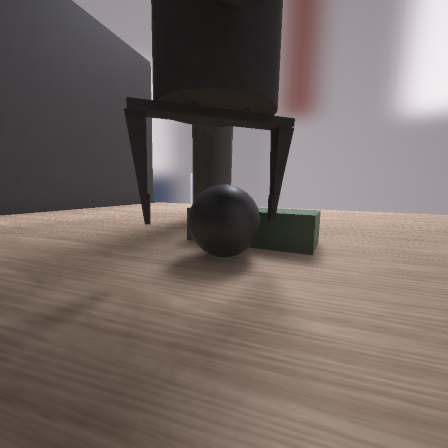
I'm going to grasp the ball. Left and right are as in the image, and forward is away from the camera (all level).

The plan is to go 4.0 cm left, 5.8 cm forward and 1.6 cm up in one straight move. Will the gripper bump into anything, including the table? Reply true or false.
true
